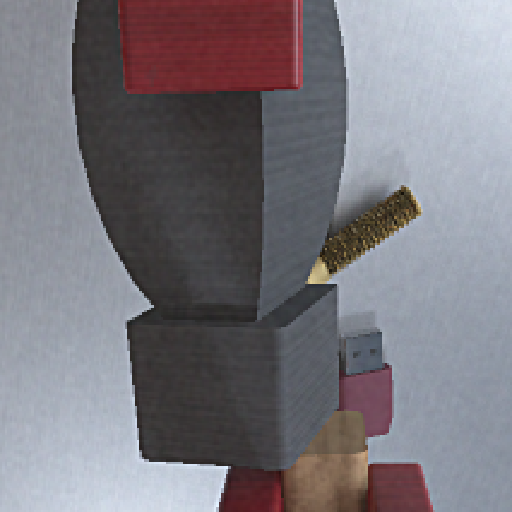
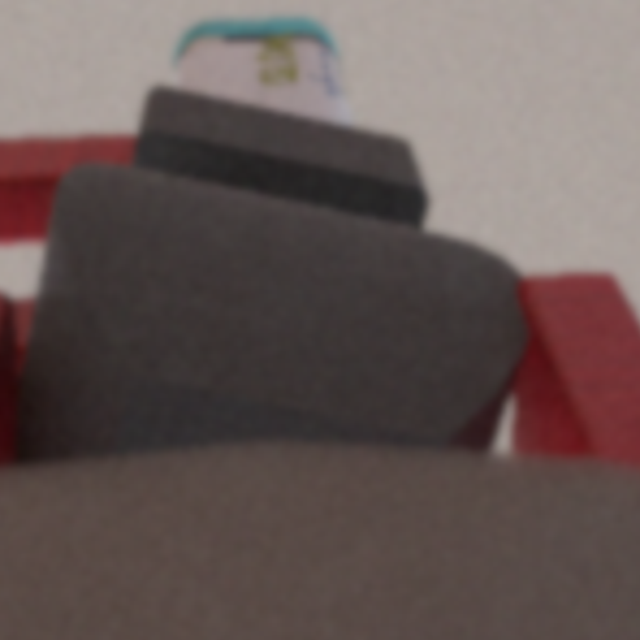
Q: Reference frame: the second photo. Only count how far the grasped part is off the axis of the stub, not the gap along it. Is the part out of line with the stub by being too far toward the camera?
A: Yes
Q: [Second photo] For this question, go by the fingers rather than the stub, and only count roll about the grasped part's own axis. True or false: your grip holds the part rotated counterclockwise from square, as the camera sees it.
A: False
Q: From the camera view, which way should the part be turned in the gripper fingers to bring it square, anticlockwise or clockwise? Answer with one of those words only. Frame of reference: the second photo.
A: anticlockwise
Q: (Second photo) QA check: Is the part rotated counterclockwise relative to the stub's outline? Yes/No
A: No
